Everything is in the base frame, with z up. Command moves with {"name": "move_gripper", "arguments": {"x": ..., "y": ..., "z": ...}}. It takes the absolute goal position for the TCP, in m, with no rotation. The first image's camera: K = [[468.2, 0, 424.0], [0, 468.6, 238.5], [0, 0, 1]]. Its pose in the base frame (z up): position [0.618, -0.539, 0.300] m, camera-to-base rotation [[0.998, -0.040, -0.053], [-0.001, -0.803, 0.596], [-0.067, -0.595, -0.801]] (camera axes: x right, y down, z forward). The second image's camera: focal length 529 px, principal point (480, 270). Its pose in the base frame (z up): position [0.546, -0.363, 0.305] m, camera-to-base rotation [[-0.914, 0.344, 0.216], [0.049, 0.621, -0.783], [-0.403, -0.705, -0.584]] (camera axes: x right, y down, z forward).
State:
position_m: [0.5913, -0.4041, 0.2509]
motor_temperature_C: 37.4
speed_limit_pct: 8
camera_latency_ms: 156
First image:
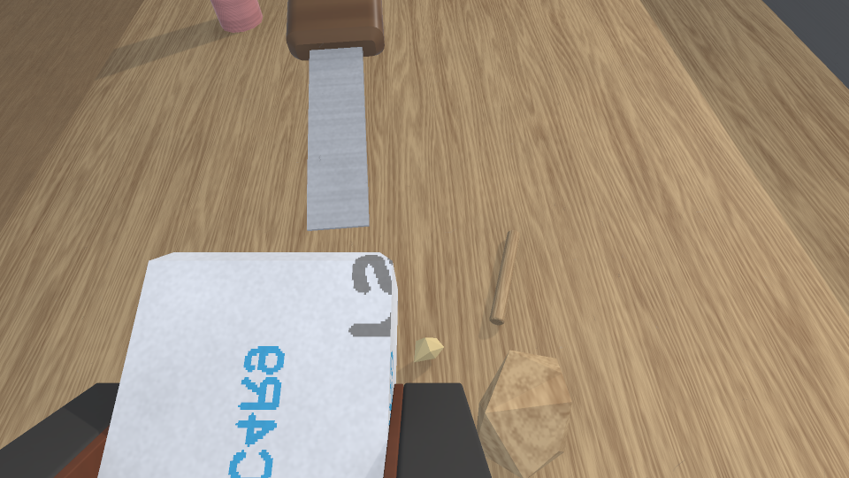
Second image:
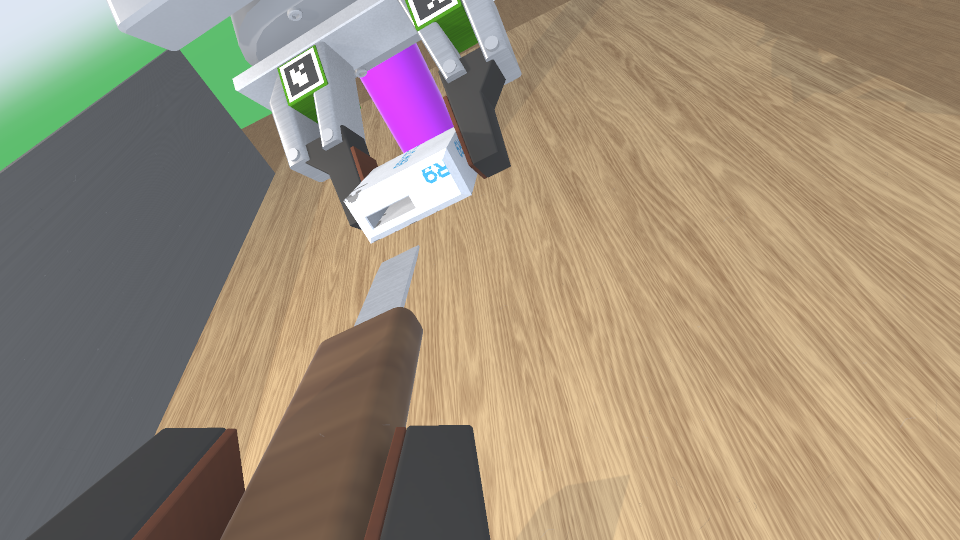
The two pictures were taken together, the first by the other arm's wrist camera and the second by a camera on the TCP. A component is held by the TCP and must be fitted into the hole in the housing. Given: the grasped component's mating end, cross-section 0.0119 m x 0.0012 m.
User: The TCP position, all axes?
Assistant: [0.5913, -0.4041, 0.2509]
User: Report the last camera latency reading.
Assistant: 156 ms
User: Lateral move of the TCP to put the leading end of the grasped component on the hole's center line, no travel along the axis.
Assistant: {"name": "move_gripper", "arguments": {"x": 0.5922, "y": -0.4065, "z": 0.2601}}
